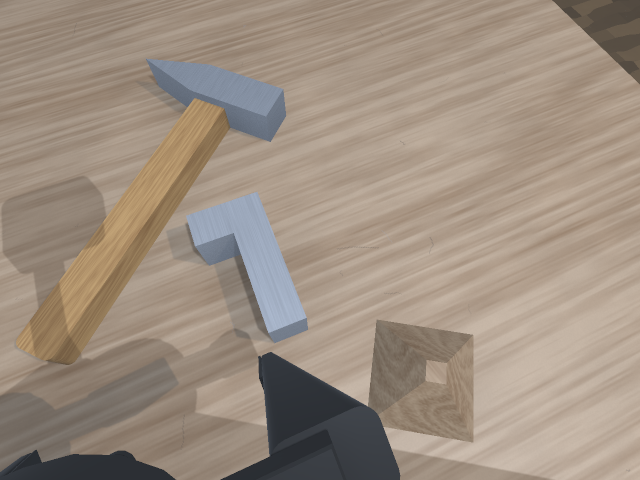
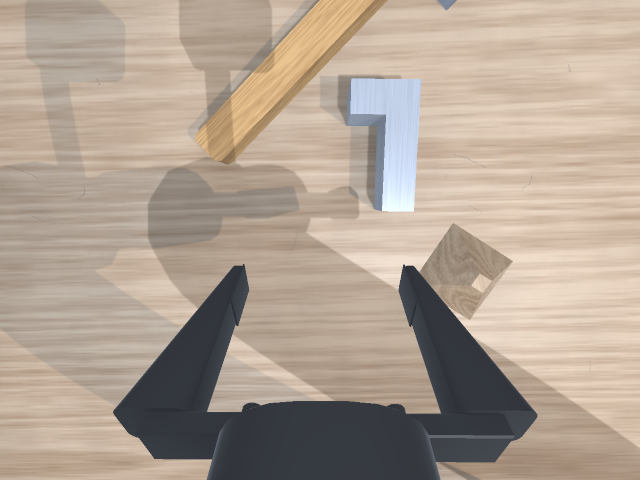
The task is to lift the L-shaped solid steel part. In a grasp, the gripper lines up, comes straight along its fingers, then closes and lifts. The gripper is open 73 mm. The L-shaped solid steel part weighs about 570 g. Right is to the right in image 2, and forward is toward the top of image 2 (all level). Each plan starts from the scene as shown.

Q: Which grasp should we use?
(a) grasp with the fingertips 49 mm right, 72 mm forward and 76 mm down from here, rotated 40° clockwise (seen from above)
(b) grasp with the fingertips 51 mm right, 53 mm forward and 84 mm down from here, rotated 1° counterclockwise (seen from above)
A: (b)

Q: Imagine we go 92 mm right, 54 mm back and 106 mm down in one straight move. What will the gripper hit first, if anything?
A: The pyramid

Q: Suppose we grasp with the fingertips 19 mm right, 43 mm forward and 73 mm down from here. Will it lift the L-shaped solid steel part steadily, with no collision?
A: No.

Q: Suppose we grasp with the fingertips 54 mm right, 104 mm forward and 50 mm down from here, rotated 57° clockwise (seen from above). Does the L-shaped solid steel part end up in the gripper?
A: No.

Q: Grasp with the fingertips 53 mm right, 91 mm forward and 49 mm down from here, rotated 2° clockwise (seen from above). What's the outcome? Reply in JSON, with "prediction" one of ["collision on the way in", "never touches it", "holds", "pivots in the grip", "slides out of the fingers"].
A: {"prediction": "never touches it"}

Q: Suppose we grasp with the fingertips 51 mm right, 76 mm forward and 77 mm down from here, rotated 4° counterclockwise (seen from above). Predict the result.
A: It's held firmly, and lifts cleanly.
